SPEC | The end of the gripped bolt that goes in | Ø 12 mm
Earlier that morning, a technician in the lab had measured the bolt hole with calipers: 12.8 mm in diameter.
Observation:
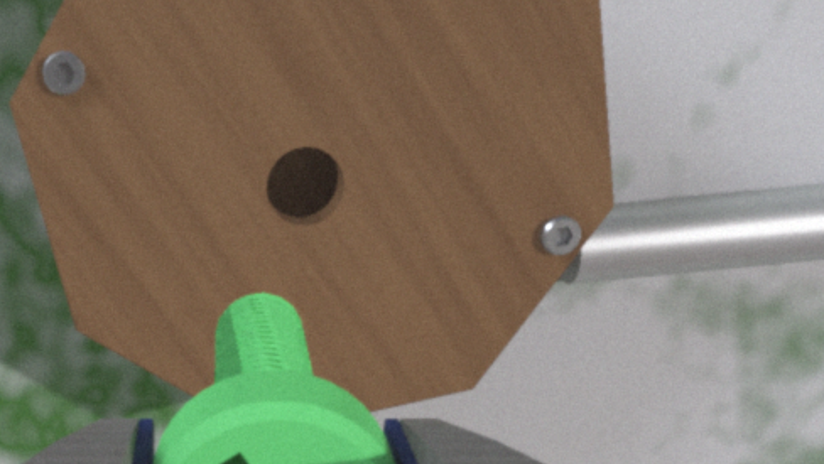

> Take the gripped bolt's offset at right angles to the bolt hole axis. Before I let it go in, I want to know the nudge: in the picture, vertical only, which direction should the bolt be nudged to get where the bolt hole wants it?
Up
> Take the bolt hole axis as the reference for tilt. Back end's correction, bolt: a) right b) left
a
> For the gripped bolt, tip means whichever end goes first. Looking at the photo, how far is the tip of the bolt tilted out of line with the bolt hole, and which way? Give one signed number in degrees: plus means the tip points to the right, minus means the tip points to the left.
3°
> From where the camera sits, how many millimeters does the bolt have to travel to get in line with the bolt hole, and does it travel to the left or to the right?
10.6 mm, to the right
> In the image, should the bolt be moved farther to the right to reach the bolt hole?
Yes
